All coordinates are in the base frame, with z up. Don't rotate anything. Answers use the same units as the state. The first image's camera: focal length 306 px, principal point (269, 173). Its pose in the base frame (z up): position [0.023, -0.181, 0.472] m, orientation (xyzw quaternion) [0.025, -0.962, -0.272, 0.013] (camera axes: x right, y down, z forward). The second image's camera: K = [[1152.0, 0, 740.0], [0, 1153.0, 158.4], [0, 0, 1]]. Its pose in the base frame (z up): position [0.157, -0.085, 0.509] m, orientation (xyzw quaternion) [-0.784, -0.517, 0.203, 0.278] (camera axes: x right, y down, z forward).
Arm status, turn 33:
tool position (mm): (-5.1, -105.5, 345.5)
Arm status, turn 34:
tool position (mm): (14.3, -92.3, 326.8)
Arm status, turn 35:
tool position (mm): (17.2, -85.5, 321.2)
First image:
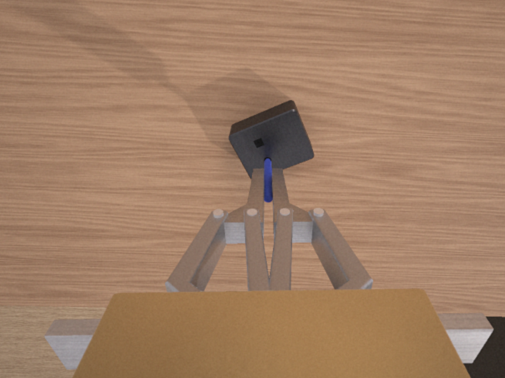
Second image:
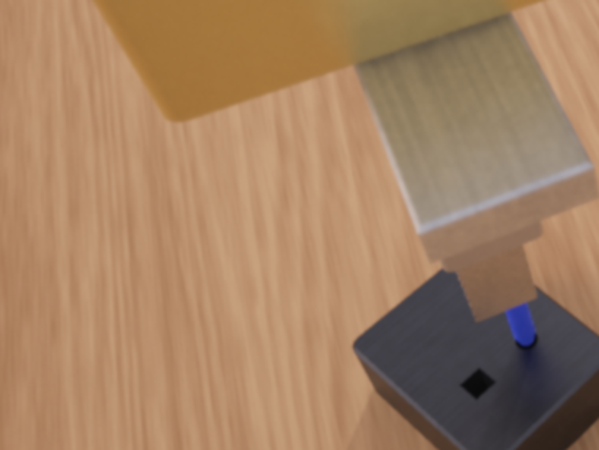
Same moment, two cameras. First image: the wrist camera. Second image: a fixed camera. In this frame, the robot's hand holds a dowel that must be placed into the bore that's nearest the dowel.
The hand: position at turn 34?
(14.3, -92.3, 326.8)
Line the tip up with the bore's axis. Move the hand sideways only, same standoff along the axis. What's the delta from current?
(0.1, 0.0, 0.0)
